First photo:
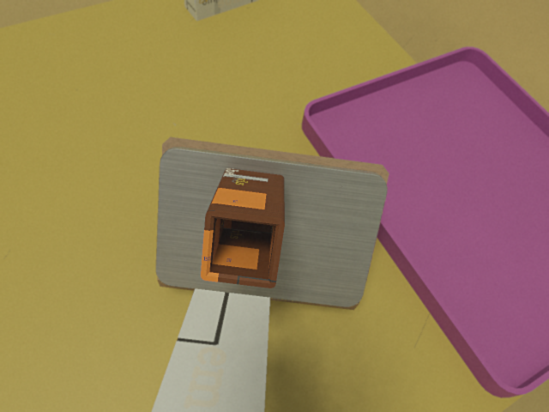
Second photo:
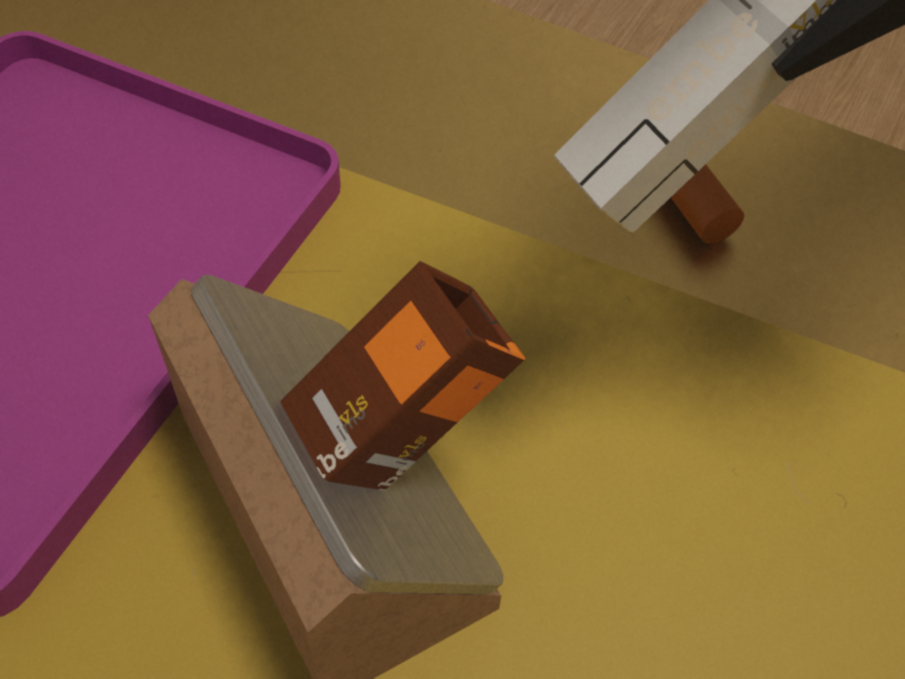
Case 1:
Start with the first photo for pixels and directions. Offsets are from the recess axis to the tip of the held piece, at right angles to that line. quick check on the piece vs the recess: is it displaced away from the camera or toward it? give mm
away from the camera, 0.8 mm
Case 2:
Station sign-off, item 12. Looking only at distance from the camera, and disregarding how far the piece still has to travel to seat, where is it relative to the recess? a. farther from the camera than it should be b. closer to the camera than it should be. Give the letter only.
a
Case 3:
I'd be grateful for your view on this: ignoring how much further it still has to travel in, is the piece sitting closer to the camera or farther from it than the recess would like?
farther
